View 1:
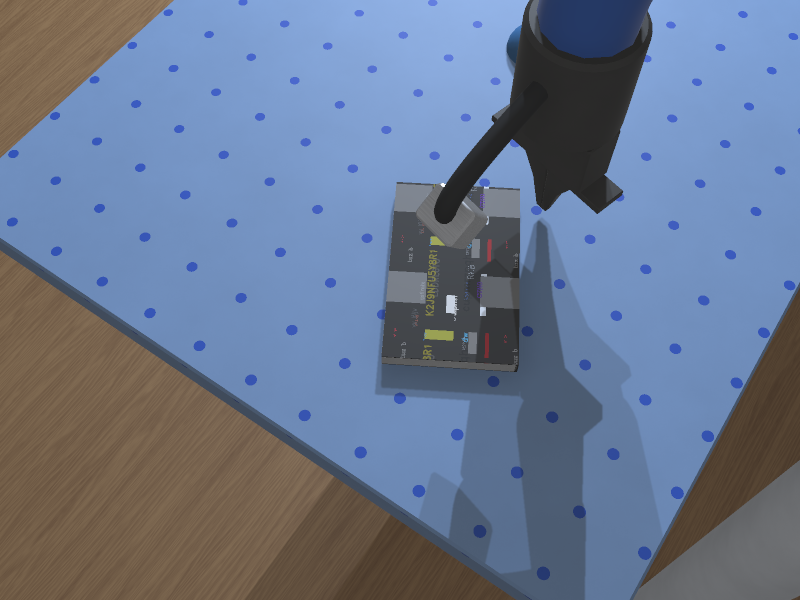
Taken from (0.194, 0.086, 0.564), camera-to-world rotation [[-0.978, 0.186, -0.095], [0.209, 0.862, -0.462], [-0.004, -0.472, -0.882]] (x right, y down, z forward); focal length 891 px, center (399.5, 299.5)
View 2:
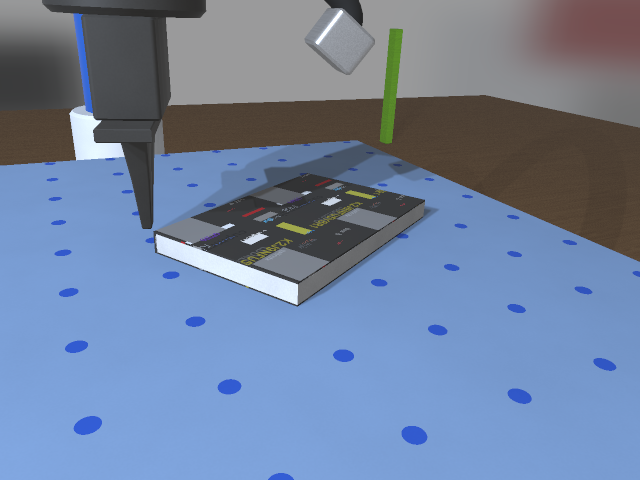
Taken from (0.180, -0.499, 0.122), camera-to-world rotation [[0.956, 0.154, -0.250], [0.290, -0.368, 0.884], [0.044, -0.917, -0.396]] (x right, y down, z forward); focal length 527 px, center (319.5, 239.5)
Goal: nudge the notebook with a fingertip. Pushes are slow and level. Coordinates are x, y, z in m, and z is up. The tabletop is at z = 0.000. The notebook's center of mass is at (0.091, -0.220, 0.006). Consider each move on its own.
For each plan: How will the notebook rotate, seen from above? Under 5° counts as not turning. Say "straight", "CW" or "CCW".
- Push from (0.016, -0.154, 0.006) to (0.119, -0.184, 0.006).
CW
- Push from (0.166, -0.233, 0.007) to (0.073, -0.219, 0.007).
straight
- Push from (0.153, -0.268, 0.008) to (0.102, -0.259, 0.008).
CW
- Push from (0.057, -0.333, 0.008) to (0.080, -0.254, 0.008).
straight
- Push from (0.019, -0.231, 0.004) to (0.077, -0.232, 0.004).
CCW
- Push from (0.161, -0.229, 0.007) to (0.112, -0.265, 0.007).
CW
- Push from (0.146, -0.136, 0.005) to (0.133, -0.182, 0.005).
CW
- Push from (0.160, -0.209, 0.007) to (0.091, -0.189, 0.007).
CCW
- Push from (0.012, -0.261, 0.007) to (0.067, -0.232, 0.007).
CCW
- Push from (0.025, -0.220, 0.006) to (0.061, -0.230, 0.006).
CCW
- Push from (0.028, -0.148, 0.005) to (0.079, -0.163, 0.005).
CW
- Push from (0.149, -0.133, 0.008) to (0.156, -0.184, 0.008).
CW
